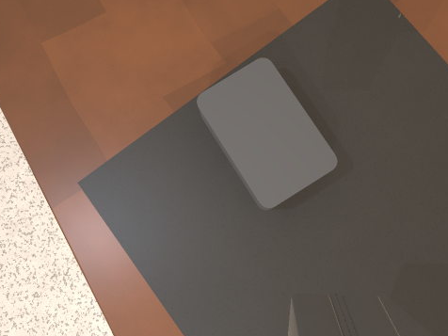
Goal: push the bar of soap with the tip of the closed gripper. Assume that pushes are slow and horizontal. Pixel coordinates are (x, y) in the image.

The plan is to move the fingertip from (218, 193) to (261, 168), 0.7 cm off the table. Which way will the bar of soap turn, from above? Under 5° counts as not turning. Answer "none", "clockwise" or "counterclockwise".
counterclockwise
